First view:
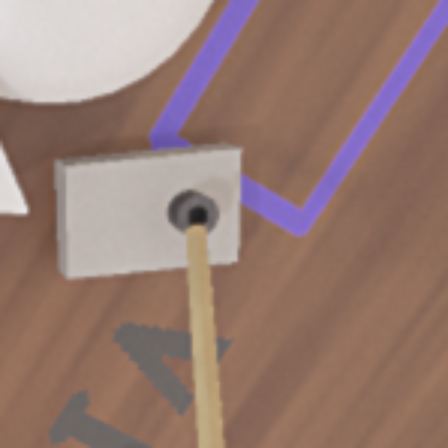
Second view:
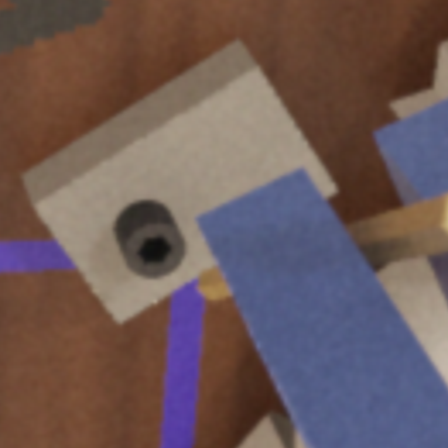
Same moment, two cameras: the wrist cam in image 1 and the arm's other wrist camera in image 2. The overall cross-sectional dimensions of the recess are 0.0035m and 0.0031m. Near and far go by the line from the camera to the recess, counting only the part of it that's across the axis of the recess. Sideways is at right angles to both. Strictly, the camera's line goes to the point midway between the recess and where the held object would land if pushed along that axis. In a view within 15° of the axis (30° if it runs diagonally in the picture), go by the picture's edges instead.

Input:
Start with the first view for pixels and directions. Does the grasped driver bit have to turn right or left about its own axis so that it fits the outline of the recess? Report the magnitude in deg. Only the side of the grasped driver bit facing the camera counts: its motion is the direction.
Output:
Unclear from this view: somewhere between 5° left and 24° right. A closer look or another angle would help.
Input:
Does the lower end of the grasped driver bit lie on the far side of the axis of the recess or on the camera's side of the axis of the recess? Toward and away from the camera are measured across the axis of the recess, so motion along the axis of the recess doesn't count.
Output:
camera's side
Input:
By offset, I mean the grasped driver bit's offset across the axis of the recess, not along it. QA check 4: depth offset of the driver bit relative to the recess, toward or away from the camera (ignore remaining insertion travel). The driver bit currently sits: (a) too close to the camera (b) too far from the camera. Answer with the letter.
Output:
a
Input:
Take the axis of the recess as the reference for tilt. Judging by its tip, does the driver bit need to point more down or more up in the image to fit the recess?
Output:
down
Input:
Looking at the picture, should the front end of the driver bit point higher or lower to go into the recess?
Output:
lower
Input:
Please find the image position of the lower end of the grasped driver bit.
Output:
(196, 232)
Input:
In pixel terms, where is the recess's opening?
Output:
(198, 216)
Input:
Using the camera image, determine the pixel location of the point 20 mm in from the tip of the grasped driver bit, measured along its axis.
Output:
(203, 337)
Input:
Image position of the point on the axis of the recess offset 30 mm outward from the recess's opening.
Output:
(279, 259)
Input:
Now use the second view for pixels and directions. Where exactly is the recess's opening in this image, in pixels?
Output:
(155, 251)
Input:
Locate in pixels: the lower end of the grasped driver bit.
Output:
(212, 283)
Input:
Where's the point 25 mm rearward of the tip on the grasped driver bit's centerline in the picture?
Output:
(259, 271)
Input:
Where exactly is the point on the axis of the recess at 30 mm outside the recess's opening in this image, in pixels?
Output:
(236, 427)
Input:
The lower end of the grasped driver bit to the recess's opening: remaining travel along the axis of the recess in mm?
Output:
10.1 mm
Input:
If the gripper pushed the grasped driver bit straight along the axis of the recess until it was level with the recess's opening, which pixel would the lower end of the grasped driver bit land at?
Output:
(186, 231)
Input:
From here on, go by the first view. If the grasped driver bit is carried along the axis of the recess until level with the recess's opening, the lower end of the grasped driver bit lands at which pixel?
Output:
(173, 219)
